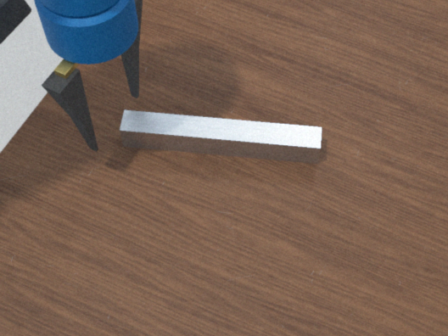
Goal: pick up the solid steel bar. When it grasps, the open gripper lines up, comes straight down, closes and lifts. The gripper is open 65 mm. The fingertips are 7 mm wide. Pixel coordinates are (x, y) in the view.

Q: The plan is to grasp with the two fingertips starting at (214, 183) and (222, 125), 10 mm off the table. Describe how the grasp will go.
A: It's held firmly, and lifts cleanly.
